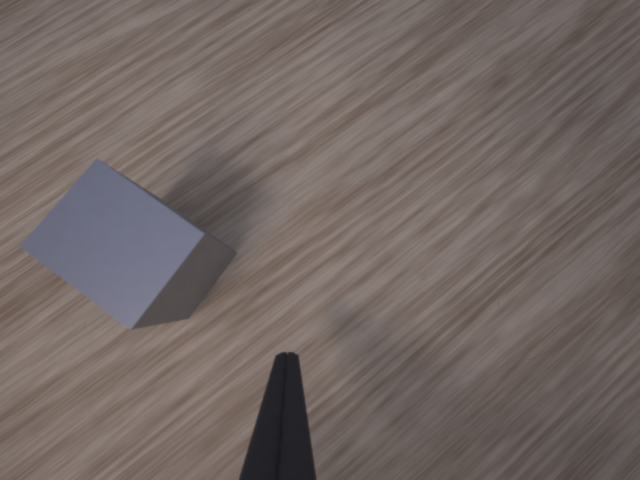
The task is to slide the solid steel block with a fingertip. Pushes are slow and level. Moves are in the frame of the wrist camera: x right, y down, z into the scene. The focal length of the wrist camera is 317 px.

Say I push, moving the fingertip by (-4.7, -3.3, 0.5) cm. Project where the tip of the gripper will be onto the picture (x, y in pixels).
(175, 275)

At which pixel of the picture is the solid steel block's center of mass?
(149, 250)

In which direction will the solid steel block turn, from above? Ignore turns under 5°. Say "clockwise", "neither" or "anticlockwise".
neither
